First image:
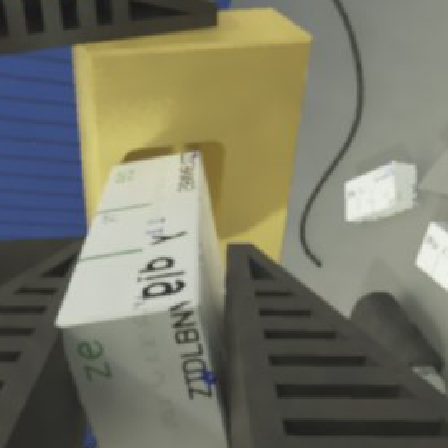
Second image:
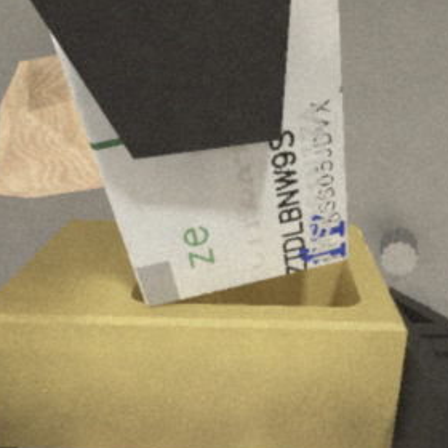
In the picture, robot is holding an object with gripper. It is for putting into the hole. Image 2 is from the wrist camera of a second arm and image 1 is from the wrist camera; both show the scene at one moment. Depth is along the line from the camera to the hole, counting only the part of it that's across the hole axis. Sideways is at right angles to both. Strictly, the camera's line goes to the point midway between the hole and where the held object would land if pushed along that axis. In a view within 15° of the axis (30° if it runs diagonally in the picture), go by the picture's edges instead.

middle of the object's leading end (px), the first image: (170, 221)
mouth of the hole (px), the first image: (174, 212)
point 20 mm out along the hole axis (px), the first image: (211, 283)
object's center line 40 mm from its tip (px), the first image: (153, 375)
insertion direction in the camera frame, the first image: [-0.30, -0.58, 0.75]
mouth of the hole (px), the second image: (246, 275)
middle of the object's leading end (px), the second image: (237, 247)
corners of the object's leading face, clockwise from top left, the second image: (138, 234), (314, 193), (350, 261), (146, 310)
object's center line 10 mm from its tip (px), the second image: (222, 170)
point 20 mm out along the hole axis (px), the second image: (249, 99)
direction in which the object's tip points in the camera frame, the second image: [0.15, 0.72, 0.68]
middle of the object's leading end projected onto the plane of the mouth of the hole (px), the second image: (237, 280)
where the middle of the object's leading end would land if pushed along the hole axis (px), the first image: (163, 208)

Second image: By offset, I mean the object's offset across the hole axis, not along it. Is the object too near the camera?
Yes

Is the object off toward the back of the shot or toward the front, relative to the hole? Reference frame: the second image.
Toward the front

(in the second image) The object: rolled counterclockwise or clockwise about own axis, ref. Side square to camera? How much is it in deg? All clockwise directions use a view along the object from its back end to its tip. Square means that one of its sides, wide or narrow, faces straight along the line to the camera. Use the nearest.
counterclockwise, 4°

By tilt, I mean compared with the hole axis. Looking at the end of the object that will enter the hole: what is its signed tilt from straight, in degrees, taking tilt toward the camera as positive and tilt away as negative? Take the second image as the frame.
-18°

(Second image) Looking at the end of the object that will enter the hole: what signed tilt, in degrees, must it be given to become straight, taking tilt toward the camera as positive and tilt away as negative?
18°

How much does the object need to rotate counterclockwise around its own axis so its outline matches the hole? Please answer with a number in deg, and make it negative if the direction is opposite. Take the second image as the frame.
-11

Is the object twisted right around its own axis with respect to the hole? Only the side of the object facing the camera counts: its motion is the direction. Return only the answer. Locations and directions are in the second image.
yes

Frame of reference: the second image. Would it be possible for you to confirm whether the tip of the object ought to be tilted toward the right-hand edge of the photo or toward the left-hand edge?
It ought to be tilted toward the left-hand edge.

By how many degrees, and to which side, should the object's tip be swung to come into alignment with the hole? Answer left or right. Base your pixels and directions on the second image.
9 degrees, left

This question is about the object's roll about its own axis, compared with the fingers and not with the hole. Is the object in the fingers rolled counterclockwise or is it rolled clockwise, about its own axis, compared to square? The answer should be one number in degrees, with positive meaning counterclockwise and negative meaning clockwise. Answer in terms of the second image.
11

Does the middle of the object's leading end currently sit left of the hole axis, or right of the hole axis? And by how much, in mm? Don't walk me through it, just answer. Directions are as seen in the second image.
left, 1.1 mm

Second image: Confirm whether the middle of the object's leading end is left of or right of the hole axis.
left

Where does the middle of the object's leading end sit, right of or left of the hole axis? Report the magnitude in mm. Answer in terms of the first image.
left, 1.3 mm

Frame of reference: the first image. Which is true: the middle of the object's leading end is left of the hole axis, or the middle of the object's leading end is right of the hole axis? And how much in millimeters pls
left, 1.3 mm

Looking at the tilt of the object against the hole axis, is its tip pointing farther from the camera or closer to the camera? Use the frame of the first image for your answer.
farther

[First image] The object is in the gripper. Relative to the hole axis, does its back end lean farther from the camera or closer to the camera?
closer

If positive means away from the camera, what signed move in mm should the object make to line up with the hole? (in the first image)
+1.7 mm

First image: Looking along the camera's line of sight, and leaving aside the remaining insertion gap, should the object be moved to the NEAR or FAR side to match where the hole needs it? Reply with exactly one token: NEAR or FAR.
FAR
